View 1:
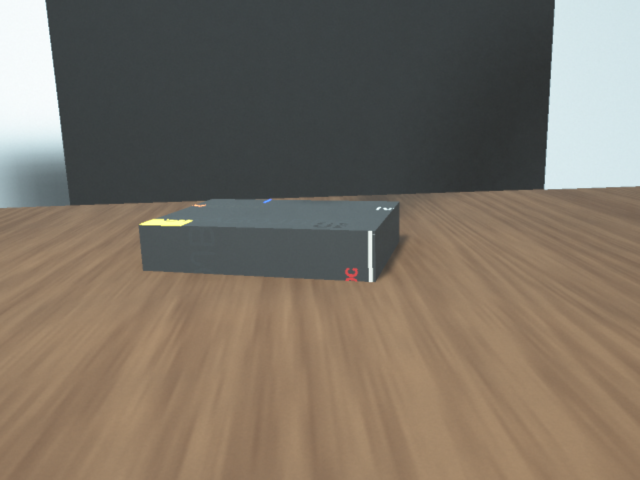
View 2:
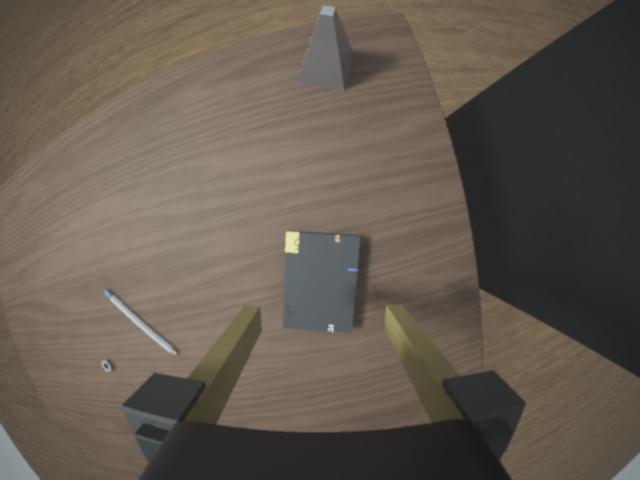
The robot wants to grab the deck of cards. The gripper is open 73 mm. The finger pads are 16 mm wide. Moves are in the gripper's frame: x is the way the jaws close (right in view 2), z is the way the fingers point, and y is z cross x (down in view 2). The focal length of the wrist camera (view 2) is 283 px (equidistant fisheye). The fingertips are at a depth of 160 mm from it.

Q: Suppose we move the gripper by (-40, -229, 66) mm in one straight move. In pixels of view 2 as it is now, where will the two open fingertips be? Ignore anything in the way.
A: (236, 33) and (316, 27)

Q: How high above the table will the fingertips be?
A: 49 mm

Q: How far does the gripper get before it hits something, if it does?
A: About 201 mm

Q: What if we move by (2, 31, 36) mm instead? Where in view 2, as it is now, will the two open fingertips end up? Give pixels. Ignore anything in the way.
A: (276, 339) and (374, 338)

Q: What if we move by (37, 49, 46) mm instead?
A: (324, 354) and (414, 349)

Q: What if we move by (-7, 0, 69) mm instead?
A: (270, 287) and (359, 286)

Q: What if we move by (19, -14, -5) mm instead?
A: (291, 298) and (419, 295)

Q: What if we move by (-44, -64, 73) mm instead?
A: (226, 209) and (313, 207)

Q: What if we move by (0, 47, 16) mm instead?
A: (271, 371) and (376, 370)

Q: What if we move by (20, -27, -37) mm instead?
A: (283, 293) and (445, 289)

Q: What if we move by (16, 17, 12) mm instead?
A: (291, 336) and (403, 333)
